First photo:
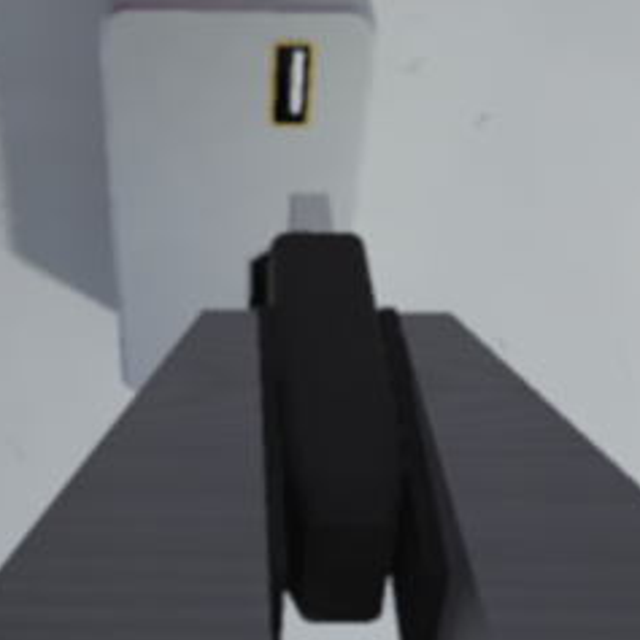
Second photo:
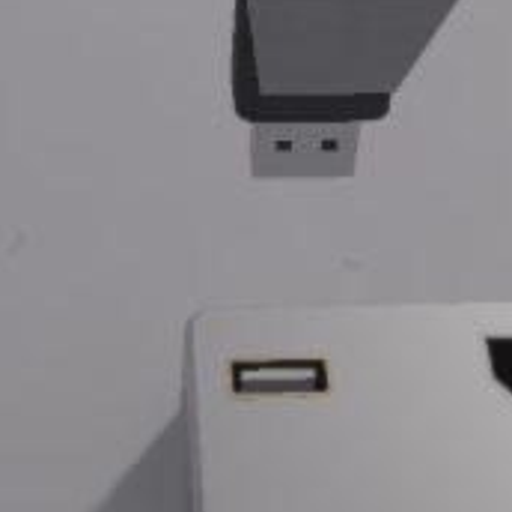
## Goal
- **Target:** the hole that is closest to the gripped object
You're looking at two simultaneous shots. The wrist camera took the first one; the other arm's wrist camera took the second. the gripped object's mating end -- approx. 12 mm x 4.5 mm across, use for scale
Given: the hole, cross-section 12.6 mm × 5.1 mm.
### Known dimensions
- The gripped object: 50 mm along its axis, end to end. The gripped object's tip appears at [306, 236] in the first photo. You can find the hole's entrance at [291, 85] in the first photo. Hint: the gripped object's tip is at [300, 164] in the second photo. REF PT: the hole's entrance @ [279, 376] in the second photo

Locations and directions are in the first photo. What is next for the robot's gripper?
It's lined up and straight, so push it straight in.
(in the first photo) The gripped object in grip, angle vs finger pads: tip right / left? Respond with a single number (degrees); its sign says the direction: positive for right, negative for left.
-1
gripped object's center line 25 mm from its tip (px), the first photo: [322, 374]
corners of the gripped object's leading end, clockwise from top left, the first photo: [289, 191], [328, 192], [321, 277], [284, 277]
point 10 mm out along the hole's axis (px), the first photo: [294, 115]
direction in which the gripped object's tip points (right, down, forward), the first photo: [-0.01, -0.61, 0.79]
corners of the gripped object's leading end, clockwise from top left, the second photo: [248, 151], [349, 149], [354, 178], [251, 180]
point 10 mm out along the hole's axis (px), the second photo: [284, 329]
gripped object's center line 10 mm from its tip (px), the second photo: [307, 104]
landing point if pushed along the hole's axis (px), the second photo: [278, 376]
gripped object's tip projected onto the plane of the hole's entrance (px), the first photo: [291, 84]
